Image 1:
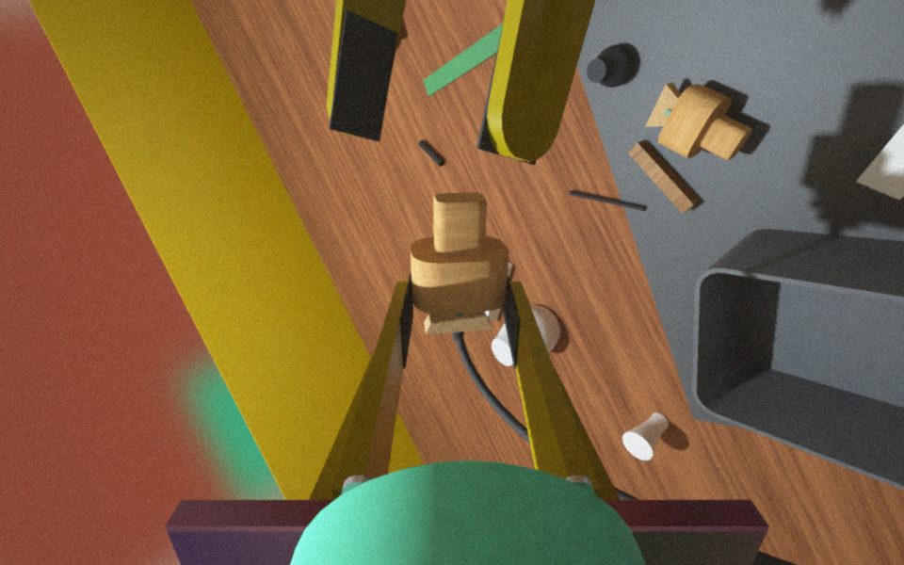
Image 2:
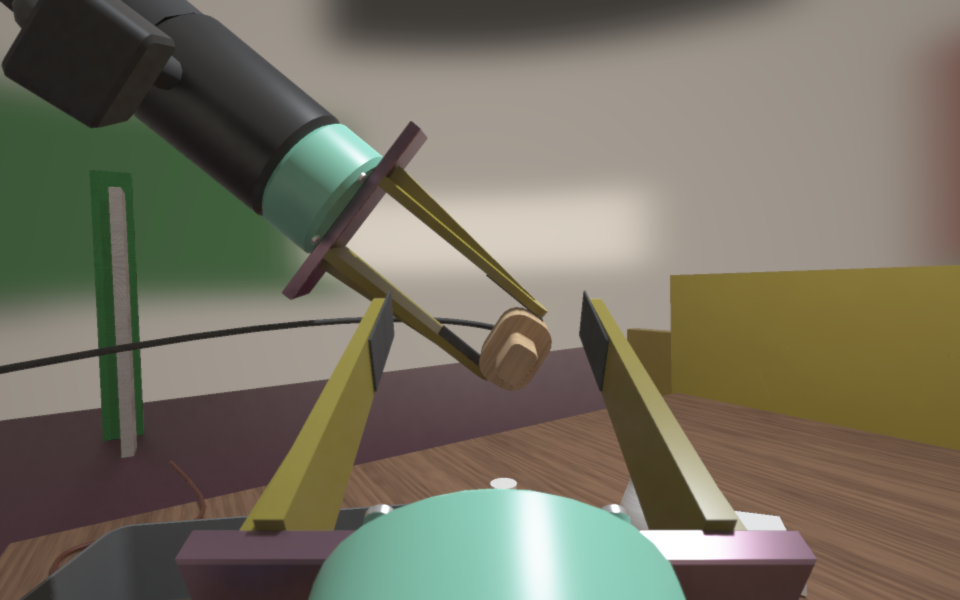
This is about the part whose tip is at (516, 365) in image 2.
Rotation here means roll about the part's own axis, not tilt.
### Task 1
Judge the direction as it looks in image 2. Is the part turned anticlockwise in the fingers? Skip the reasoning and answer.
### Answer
Yes
